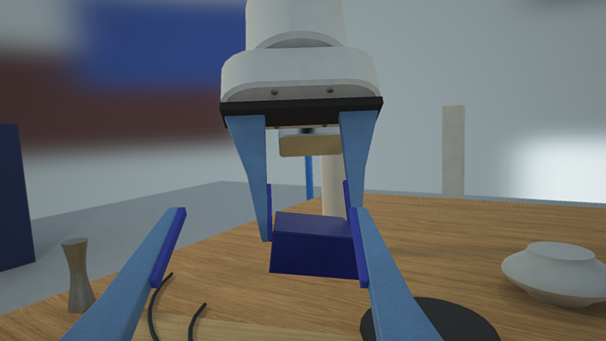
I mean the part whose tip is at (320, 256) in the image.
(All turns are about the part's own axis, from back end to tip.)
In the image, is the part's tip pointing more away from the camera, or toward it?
Toward
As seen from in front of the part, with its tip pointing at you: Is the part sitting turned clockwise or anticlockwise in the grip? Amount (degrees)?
Clockwise, 8°
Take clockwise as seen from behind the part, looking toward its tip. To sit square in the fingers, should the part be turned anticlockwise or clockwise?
Clockwise
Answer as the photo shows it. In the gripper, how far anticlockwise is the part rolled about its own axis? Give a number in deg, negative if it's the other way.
-8
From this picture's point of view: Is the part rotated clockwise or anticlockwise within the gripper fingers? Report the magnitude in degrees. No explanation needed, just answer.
Clockwise, 8°
